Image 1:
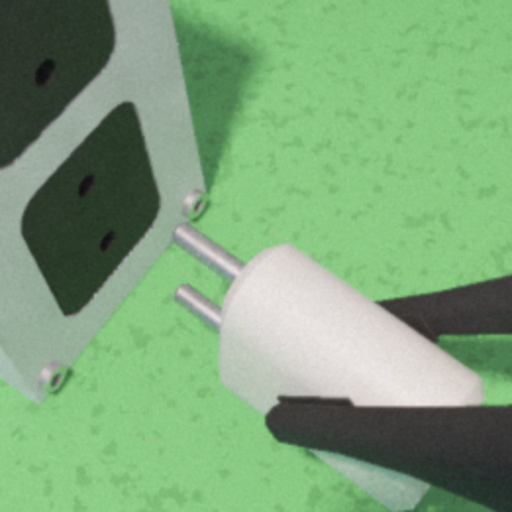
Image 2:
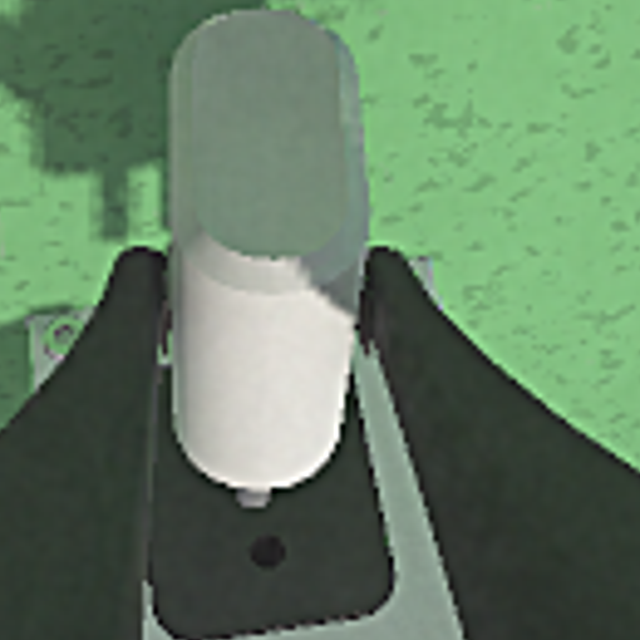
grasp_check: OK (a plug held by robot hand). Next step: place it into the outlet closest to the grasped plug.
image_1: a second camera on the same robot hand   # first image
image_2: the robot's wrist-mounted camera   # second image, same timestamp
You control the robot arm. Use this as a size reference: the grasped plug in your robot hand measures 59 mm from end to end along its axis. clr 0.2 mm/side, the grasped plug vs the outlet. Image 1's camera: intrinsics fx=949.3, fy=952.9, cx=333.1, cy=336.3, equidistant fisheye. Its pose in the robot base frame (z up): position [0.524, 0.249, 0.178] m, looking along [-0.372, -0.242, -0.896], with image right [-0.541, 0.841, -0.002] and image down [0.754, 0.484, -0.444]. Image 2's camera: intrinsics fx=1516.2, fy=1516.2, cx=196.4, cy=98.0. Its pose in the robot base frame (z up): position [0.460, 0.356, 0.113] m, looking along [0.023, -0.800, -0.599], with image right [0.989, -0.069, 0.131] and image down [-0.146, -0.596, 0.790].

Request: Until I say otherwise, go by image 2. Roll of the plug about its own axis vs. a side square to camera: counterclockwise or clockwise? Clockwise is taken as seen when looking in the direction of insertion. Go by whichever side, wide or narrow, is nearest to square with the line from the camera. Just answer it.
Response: counterclockwise
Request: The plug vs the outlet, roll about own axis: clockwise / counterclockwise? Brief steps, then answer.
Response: Across its tip, its midline runs from (234, 423) to (267, 423)
Matched to the outlet, that would run from (234, 425) to (267, 421)
So it's rolled about 7° clockwise
Answer: clockwise
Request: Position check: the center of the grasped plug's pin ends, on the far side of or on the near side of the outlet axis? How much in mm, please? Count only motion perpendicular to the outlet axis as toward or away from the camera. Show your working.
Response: Image 2: tip at (251, 423), outlet at (256, 484)
Image 1: tip at (178, 262), outlet at (97, 214)
Let g be the gap along the axis, d the offset away from image 2's camera, and s the offset to the right in image 2
s ≈ 0.1 mm
In image 2 it looks 7.4 mm out along the axis: 0.38 g + 0.92 d = 7.4
In image 1 it looks 17.1 mm out along the axis: 0.87 g + 0.45 d - 0.21 s = 17.1
Solving: g = 19.7 mm, d = -0.1 mm
Answer: 0.1 mm to the near side
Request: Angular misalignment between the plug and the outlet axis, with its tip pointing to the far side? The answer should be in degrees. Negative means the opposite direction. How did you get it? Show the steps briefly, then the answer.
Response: Tip at (251, 423)
50 mm back along its center line: (264, 182)
If it were straight, that would be at (230, 210)
The difference has a component of 26.6 px to the far side
At about 8.37 px/mm, that's 26.6 / 8.37 = 3.2 mm
Its back end leans asin(3.2 / 50) = 4° that way, so its tip points to the near side
Answer: -4
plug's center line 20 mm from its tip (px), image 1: (264, 324)
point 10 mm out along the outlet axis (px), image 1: (137, 238)
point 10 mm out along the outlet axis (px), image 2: (253, 454)
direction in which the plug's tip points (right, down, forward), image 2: [0.00, 0.65, 0.76]
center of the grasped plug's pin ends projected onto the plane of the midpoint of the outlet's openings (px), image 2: (257, 484)
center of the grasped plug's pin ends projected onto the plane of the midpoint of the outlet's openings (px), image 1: (97, 214)
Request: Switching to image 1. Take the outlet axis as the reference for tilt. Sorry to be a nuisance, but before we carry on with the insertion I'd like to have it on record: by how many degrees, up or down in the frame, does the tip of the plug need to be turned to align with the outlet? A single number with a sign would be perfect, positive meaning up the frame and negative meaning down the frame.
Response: -5°
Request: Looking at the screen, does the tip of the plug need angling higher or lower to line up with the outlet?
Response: Lower
